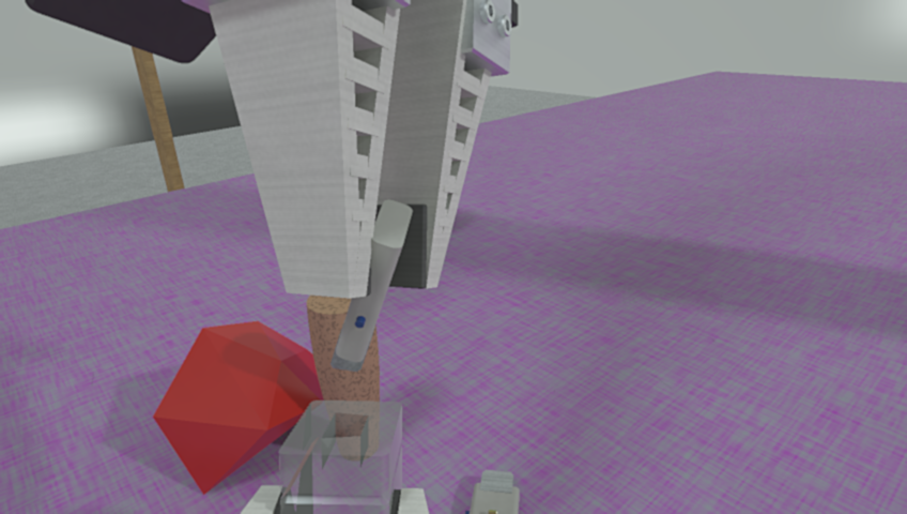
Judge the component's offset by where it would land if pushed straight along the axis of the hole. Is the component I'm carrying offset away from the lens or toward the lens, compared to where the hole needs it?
It's offset away from the lens.
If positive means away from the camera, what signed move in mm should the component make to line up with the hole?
-2.3 mm
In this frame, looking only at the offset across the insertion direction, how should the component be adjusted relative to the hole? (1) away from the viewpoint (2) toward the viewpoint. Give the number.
2
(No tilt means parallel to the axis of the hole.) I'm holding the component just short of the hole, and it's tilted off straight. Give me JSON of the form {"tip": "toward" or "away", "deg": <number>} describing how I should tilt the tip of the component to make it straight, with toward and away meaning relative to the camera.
{"tip": "toward", "deg": 28}
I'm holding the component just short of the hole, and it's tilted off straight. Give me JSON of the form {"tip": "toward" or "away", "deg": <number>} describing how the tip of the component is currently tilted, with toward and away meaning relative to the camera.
{"tip": "away", "deg": 28}
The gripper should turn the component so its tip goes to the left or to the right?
So the tip goes to the right.
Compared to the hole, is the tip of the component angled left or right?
Left.
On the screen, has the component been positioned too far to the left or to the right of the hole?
It has been positioned too far to the right.
